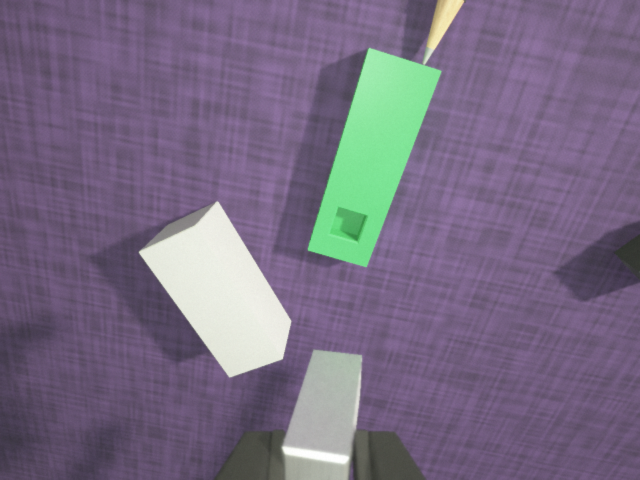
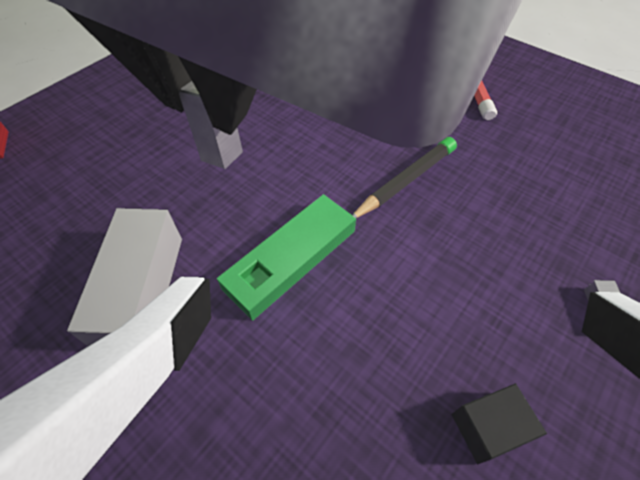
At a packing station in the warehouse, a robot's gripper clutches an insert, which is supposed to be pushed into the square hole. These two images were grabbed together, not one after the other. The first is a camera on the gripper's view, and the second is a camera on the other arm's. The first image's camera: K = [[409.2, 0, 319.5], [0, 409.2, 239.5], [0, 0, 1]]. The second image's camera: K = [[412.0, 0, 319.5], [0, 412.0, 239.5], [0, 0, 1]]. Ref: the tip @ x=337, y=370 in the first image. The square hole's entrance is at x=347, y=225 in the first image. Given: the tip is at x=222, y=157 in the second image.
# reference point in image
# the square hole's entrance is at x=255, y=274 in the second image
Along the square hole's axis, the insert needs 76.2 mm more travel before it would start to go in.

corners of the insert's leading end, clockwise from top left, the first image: x=316, y=350, x=359, y=355, x=357, y=390, x=316, y=385
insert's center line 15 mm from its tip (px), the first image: x=325, y=427
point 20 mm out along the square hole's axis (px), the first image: x=347, y=249
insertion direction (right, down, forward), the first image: [0.07, -0.42, 0.91]
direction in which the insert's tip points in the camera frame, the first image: [0.17, -0.33, 0.93]
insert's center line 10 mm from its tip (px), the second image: x=215, y=131
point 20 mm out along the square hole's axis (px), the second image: x=250, y=251
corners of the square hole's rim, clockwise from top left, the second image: x=239, y=274, x=257, y=260, x=272, y=274, x=254, y=288
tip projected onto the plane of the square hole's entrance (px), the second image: x=253, y=273
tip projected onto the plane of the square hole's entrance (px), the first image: x=344, y=226
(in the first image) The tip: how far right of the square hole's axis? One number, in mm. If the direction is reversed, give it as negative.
-1.2
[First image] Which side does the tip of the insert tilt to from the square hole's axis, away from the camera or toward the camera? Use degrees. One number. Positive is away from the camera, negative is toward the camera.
5
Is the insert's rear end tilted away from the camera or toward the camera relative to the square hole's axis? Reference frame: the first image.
toward
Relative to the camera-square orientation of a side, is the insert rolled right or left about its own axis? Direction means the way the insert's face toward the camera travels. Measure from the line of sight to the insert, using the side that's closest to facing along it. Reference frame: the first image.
left
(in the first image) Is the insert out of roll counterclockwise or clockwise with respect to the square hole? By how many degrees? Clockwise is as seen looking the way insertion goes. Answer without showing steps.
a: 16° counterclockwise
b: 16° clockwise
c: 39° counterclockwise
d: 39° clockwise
a
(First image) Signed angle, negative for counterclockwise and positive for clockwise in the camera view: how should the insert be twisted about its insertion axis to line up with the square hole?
16°
